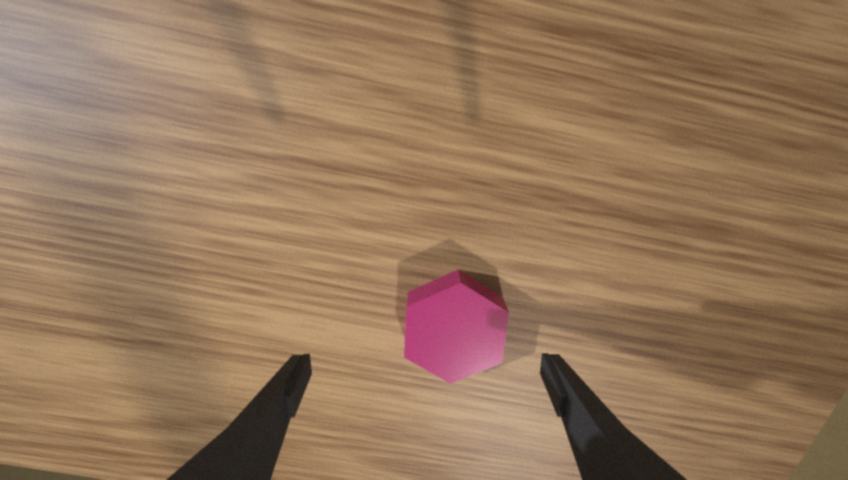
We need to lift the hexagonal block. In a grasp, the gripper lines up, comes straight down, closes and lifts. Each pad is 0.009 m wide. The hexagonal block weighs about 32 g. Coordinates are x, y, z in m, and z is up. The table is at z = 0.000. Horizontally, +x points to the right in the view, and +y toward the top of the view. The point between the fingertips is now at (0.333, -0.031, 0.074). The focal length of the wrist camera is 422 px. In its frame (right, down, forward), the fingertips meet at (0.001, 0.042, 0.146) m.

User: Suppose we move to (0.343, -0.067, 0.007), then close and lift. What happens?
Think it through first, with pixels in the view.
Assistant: Open fingertips: (369, 345) and (519, 345)
Their height above the table: 0.007 m
Way in: clear.
The fingers overlap it by 0.009 m from their tips.
Width at the pads: 0.049 m
Once gripped, the pads press on it head-on.
Weight: about 32 g
Center of mass: (454, 327), 0.012 m horizontally from the middle of where it's gripped
The pads can hold that.
Answer: It's held firmly, and lifts cleanly.

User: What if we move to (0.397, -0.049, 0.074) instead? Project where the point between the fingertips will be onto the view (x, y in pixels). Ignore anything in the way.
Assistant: (603, 406)

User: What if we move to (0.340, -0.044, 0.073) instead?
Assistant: (443, 392)

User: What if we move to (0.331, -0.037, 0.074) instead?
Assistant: (419, 377)

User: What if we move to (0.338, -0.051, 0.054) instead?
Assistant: (437, 375)
